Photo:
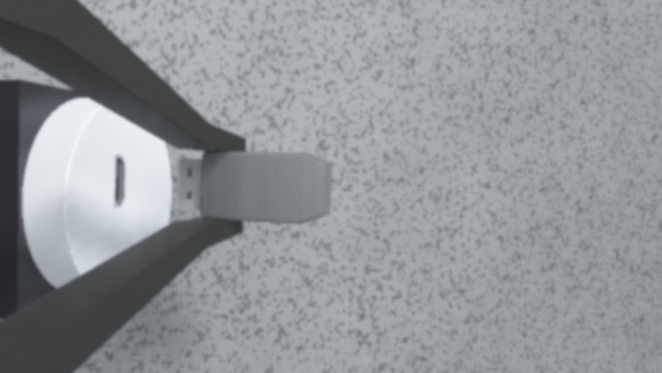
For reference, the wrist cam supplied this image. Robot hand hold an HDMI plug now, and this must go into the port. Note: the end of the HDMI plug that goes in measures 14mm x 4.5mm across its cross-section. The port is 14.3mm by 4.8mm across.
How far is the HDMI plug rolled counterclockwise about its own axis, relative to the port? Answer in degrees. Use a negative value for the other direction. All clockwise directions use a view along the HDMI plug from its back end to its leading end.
-1

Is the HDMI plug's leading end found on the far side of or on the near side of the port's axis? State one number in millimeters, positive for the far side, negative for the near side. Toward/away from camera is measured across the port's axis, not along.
-4

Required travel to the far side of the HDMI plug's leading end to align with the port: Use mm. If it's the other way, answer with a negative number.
4

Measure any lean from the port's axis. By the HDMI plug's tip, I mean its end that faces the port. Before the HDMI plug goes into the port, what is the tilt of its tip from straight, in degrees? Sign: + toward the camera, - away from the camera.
-2°

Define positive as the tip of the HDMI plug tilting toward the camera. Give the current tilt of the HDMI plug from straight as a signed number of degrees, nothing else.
-2

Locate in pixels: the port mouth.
[119, 181]

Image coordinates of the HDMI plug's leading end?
[179, 183]

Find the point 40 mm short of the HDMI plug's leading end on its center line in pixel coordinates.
[317, 188]

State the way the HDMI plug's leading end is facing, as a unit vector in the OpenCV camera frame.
[-0.93, -0.04, 0.37]

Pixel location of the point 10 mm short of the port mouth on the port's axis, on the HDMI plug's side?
[149, 182]

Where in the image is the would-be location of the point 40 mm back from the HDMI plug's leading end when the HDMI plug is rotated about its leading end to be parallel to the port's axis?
[318, 188]

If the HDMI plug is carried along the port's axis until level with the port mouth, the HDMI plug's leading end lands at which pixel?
[113, 181]
